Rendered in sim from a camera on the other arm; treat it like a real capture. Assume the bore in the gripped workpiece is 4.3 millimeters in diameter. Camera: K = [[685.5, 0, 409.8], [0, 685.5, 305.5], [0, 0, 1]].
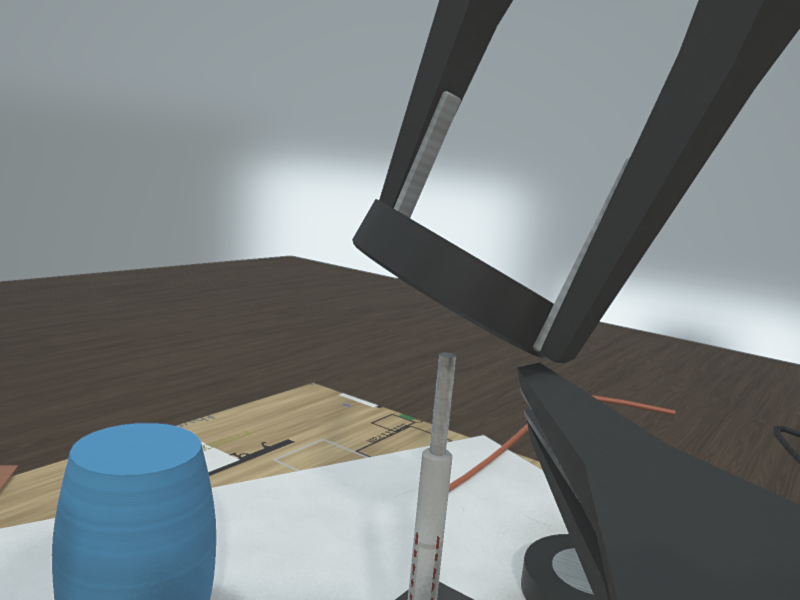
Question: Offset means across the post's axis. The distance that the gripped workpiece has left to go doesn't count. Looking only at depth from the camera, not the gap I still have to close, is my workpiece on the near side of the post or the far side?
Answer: It's on the far side.

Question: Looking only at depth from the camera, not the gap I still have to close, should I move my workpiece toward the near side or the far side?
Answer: Toward the near side.

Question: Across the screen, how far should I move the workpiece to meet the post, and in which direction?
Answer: 1 mm to the right

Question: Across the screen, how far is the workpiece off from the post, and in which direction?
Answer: 1 mm to the left

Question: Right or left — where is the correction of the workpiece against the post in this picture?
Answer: Right

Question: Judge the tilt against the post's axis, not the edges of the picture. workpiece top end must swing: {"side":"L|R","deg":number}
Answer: {"side":"L","deg":25}

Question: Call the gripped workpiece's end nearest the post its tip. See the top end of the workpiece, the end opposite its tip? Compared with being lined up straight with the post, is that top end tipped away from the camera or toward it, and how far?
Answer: Away from the camera, 7 degrees.
